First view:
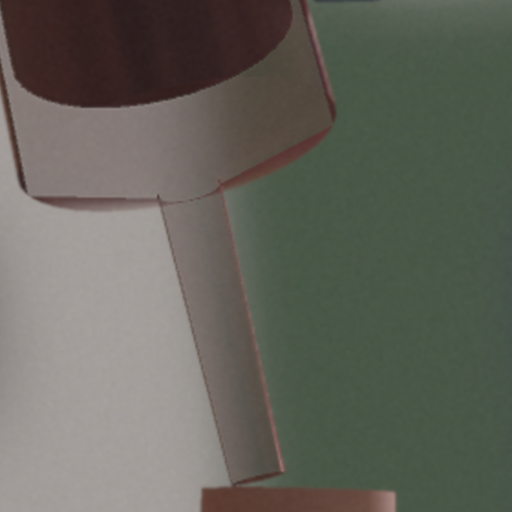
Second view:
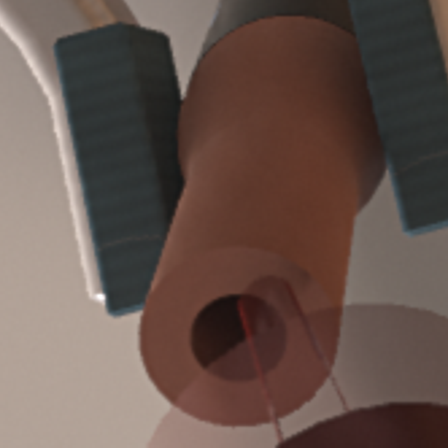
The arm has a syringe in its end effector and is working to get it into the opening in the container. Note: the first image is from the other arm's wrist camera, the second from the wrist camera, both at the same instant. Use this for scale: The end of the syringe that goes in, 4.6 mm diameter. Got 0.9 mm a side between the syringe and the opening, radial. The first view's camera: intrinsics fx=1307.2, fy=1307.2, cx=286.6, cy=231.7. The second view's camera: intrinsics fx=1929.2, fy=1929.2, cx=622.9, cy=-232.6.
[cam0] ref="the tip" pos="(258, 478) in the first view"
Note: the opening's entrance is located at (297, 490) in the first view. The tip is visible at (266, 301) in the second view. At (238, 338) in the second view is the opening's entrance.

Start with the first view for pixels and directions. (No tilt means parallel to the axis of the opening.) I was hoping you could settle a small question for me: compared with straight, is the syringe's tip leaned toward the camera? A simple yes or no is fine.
Yes
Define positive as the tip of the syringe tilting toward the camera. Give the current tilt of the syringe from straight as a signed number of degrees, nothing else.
4
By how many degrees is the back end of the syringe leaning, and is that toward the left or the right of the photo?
15°, toward the left.
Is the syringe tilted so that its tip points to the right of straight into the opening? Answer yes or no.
yes
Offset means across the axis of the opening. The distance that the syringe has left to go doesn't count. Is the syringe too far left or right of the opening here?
left
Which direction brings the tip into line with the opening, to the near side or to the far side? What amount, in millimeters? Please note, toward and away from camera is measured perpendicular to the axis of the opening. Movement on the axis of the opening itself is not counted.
2 mm to the far side
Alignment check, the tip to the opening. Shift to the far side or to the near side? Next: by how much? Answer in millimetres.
2 mm to the far side
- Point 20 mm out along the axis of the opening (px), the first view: (304, 205)
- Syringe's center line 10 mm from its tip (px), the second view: (295, 376)
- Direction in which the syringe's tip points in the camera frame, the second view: [-0.34, -0.20, 0.92]
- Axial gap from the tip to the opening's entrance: 1 mm
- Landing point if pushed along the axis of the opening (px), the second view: (267, 296)
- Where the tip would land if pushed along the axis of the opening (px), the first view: (257, 488)
